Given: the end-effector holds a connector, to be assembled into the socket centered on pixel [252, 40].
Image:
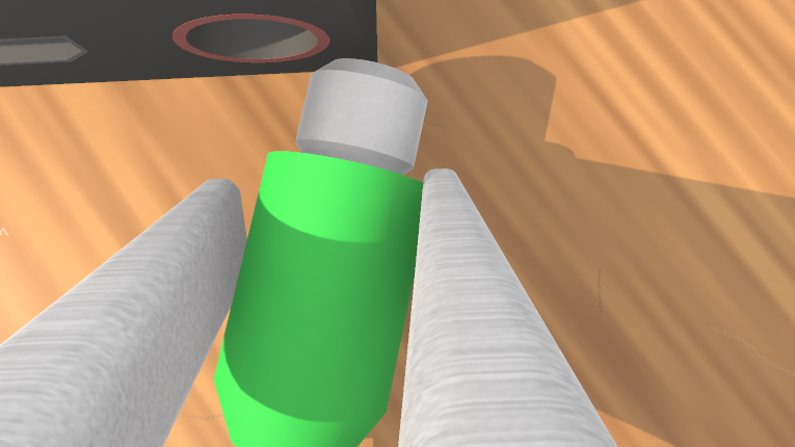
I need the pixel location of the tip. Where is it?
x=373, y=72
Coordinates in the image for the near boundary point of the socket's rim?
x=247, y=18
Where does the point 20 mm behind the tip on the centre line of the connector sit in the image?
x=340, y=217
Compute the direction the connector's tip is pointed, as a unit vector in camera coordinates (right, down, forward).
[0.20, -0.97, 0.17]
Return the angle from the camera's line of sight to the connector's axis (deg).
76
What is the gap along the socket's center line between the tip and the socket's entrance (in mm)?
3.3
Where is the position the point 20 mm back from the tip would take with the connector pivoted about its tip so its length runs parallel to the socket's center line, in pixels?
x=376, y=220
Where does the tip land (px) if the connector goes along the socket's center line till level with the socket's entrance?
x=372, y=48
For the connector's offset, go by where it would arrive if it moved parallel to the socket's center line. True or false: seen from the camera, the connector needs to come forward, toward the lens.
True
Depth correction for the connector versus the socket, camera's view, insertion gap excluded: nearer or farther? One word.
nearer
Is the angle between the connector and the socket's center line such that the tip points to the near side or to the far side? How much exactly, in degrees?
3° to the near side
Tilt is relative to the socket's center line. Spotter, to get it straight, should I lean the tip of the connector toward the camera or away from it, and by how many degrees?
Away from the camera, 3°
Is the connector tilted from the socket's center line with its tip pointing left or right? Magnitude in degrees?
13° right
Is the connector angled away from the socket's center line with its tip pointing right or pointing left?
right
